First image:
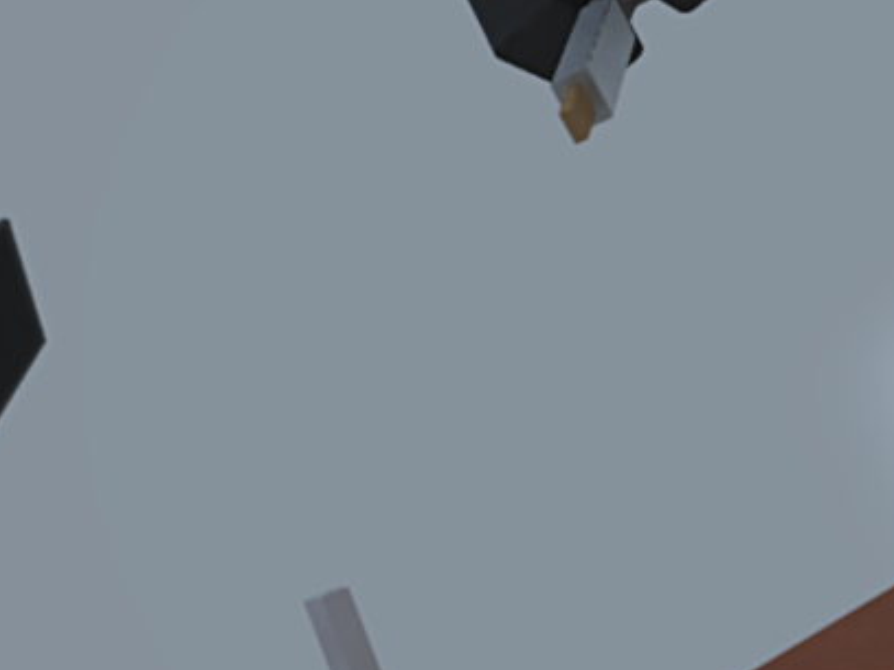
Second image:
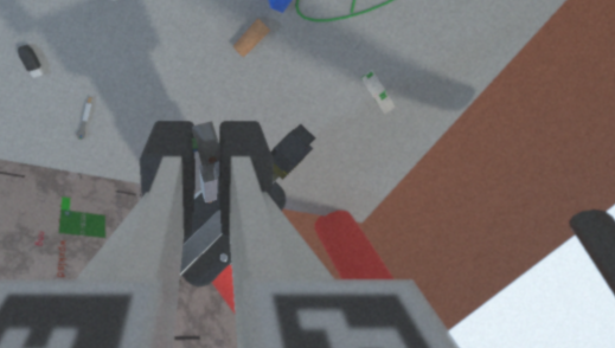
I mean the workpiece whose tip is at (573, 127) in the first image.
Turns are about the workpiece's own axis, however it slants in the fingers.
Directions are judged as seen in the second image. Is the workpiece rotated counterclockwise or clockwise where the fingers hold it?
Counterclockwise
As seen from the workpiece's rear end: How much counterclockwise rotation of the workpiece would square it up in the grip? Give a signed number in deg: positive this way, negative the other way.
-15.6
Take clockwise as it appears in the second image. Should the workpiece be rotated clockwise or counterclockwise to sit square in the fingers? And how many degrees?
Clockwise, 15.6°
